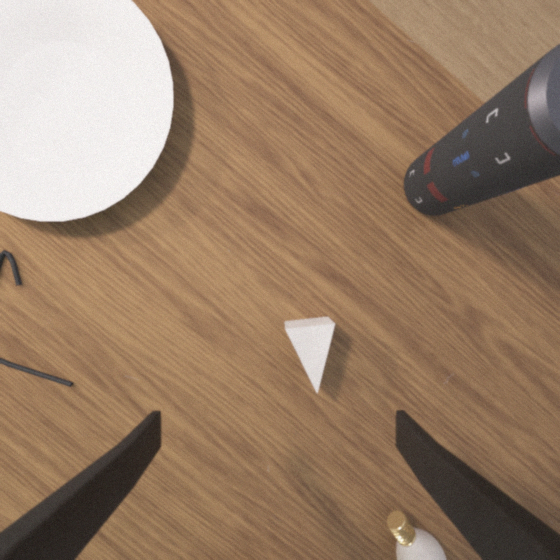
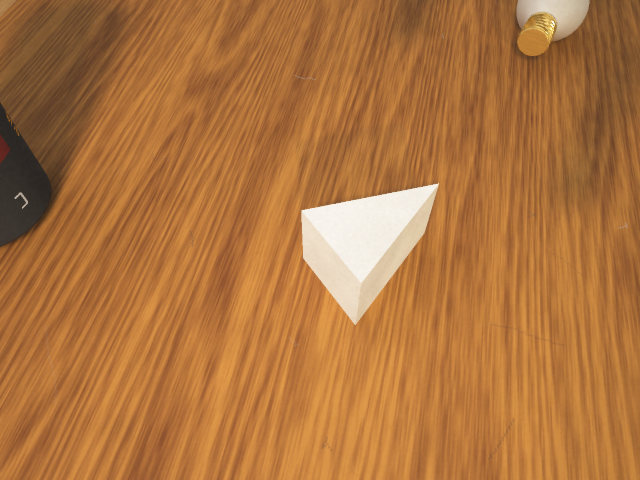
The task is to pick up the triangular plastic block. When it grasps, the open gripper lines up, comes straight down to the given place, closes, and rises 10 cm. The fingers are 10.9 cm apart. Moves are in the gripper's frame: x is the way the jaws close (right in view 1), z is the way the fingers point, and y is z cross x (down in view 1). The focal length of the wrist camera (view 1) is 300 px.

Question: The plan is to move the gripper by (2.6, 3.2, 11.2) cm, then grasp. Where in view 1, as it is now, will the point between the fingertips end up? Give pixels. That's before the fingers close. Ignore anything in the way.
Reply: (309, 395)

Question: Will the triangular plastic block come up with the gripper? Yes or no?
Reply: No

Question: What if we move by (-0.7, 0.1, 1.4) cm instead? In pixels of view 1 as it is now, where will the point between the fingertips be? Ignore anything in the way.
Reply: (264, 416)

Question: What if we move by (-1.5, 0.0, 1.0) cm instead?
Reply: (249, 418)

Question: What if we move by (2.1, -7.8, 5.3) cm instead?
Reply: (311, 264)

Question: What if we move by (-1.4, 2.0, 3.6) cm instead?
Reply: (254, 429)
